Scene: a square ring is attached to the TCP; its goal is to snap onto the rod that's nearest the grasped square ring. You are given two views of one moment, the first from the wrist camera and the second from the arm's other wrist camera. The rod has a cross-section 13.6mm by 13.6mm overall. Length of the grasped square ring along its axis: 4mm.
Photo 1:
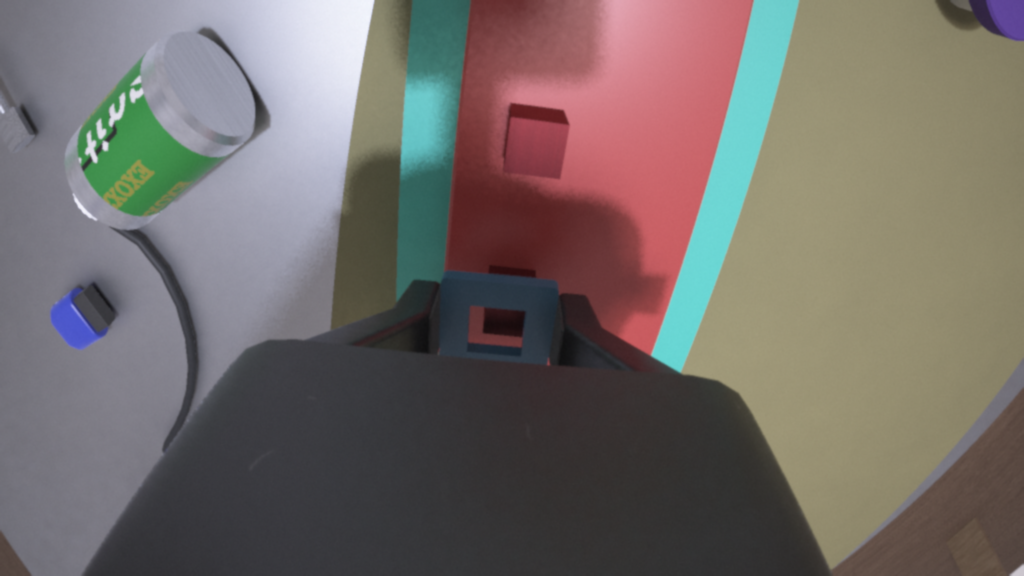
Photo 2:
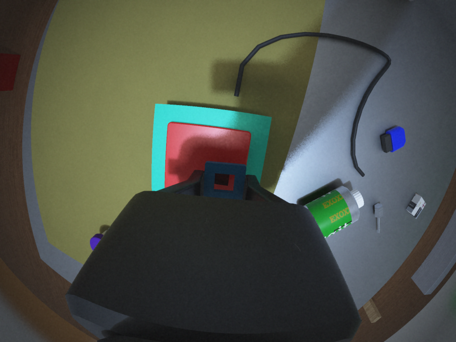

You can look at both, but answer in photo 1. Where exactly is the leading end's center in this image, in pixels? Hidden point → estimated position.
(496, 322)

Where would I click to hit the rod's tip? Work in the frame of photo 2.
(220, 176)

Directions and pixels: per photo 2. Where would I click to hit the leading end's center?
(224, 181)

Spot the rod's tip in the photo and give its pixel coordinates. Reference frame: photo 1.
(509, 316)

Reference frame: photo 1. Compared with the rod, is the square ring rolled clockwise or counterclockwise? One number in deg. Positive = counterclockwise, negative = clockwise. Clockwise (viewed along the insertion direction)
2

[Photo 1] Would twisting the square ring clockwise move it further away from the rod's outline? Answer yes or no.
No

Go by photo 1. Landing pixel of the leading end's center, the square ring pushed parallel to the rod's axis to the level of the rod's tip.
(497, 311)

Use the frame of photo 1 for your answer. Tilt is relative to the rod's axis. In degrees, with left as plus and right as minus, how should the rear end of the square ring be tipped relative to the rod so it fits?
-2°

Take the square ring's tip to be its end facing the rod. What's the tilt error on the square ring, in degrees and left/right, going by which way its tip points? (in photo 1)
2° right

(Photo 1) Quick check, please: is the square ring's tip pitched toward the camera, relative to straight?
No

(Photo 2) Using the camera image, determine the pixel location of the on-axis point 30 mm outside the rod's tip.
(216, 191)

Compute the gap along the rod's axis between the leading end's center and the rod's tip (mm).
5.3 mm

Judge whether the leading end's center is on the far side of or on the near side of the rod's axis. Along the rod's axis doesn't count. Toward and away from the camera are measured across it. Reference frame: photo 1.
near side

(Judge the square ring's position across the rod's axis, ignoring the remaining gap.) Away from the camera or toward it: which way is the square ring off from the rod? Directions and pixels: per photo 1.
toward

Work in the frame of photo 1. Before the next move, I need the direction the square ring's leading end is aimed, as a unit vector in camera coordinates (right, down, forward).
[0.03, -0.50, 0.87]

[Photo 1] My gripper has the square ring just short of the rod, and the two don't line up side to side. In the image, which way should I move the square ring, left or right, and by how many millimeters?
Right, 3.4 mm

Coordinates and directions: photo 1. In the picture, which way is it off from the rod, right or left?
left

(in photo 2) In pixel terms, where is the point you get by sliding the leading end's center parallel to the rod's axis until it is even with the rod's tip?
(224, 178)

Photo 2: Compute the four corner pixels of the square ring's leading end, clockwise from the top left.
(205, 160), (246, 164), (241, 200), (204, 196)

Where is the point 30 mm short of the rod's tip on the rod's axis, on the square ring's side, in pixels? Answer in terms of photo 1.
(509, 392)

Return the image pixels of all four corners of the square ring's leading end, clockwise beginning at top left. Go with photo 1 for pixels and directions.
(443, 269), (558, 279), (544, 370), (441, 360)
